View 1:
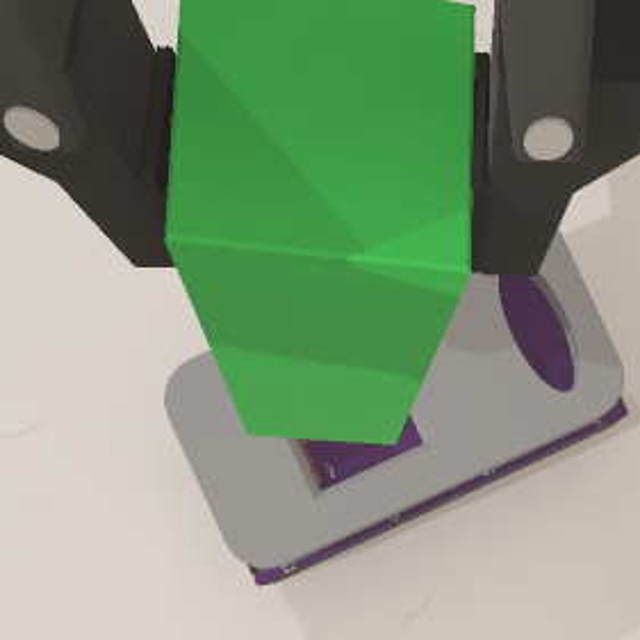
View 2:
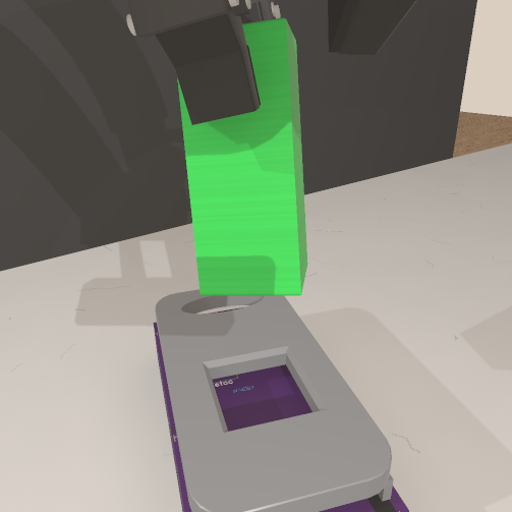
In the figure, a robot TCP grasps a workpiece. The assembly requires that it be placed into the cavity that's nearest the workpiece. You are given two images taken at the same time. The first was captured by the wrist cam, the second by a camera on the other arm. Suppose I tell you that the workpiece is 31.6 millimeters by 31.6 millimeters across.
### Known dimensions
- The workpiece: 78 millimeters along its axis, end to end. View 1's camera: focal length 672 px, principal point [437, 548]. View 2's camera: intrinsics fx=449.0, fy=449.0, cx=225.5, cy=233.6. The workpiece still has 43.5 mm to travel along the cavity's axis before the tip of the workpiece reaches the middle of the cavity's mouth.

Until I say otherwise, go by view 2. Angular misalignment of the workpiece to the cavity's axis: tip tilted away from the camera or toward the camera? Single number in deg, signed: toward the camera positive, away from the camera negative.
11

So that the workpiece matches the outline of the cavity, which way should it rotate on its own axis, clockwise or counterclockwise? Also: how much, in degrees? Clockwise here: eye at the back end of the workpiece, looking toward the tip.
counterclockwise, 27 degrees

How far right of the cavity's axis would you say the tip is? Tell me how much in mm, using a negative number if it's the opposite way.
-0.2

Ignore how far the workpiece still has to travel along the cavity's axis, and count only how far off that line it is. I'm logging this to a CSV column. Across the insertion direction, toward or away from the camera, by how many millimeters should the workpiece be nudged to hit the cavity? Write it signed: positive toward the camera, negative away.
1.6

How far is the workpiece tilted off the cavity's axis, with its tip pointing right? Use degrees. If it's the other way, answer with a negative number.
3
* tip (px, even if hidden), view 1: [325, 370]
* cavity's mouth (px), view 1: [346, 413]
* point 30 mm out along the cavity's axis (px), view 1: [329, 387]
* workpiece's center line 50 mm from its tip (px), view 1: [327, 249]
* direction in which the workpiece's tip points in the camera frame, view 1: [-0.17, 0.09, 0.98]
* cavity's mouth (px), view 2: [260, 384]
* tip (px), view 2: [257, 279]
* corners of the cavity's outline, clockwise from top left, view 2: [208, 364], [286, 349], [319, 406], [228, 426]
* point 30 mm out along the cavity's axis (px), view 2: [259, 316]
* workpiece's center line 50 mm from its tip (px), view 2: [246, 129]
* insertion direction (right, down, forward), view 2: [0.04, 0.92, 0.39]
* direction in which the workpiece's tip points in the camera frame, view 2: [0.09, 0.97, 0.21]
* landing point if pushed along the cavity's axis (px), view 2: [259, 381]
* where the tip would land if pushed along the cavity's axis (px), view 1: [352, 412]

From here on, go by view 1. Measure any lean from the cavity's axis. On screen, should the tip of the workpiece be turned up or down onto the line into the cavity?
up

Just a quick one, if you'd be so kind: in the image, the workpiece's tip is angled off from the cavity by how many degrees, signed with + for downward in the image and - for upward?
+5°
